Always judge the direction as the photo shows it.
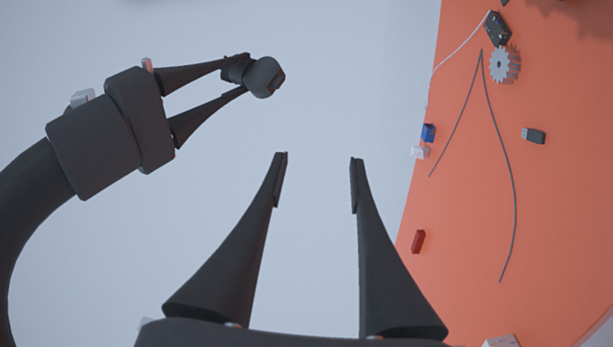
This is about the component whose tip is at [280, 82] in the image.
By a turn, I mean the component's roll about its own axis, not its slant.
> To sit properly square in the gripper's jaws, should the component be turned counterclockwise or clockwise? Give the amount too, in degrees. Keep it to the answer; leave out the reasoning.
Clockwise, 32°
